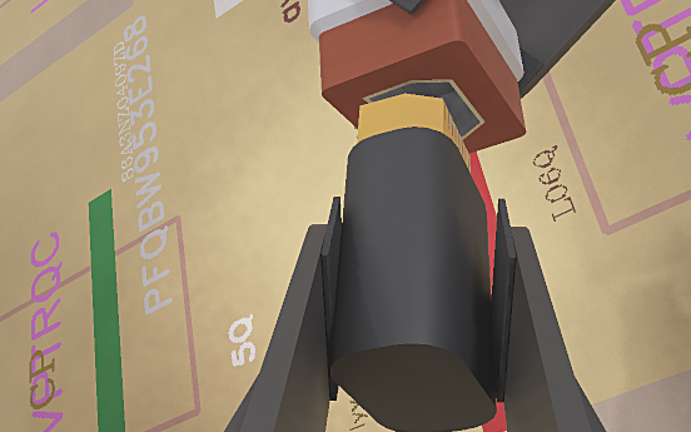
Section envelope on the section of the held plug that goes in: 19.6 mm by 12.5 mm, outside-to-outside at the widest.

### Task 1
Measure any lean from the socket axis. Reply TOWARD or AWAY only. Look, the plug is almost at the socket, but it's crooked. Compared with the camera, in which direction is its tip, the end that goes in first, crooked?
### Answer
AWAY
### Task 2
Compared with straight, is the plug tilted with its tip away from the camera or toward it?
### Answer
It's tilted with its tip away from the camera.
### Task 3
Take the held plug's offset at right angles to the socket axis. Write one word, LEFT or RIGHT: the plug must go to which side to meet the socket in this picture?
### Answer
RIGHT
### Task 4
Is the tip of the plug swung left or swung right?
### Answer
It's swung right.
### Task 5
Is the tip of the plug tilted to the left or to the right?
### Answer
The tip is tilted to the right.
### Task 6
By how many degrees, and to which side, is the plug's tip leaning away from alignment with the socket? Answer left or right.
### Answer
5 degrees, right
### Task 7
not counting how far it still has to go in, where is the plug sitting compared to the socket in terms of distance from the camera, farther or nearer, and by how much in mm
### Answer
nearer, 6 mm
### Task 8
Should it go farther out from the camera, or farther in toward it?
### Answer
Farther out from the camera, 6 mm.
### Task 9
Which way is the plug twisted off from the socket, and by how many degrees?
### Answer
Clockwise, 5°
